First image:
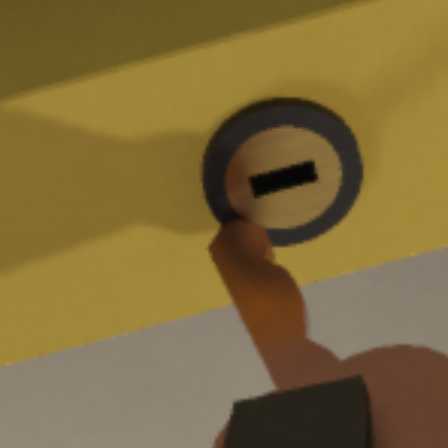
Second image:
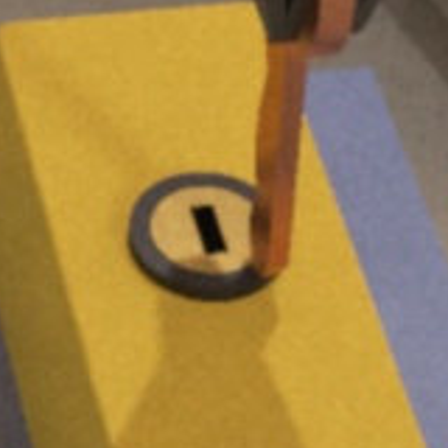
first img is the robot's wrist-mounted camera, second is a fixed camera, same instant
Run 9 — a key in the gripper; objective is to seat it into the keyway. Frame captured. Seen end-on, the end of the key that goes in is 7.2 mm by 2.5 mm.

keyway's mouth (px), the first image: (283,178)
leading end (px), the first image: (232,231)
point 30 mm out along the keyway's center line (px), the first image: (323,339)
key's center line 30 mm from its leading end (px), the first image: (311,379)
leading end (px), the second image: (266,269)
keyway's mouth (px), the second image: (209,229)
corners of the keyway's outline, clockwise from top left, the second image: (188,206), (213,204), (229,253), (204,255)
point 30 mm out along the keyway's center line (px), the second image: (238,21)
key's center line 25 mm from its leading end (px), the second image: (282,75)
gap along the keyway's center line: 0.3 mm
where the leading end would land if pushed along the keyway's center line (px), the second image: (265,271)
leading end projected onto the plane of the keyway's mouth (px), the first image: (232,229)

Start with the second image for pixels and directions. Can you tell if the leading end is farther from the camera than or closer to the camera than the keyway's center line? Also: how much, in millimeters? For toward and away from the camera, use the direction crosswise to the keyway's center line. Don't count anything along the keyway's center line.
closer, 5.0 mm

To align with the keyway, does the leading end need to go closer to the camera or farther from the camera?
farther

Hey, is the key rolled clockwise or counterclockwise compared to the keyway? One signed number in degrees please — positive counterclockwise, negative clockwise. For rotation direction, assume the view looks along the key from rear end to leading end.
+3

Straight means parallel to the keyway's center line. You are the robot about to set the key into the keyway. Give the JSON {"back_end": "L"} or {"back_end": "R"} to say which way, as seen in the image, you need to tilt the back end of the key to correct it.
{"back_end": "R"}

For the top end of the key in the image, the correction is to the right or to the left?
right

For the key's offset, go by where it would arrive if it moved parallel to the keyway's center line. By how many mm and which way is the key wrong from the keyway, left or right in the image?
7.0 mm right

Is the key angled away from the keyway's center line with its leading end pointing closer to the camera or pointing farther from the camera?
closer

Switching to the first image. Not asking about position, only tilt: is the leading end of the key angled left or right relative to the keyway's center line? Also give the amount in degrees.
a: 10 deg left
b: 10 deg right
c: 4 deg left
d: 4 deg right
a

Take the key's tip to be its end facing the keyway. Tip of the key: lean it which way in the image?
Right
